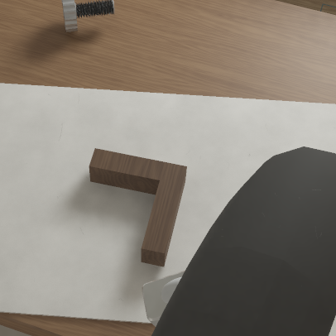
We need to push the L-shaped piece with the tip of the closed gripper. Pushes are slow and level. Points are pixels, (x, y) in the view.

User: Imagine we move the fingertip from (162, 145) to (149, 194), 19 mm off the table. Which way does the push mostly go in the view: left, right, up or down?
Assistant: down

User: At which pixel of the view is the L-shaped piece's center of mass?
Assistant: (148, 195)

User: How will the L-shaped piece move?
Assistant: It slides along with almost no turn.
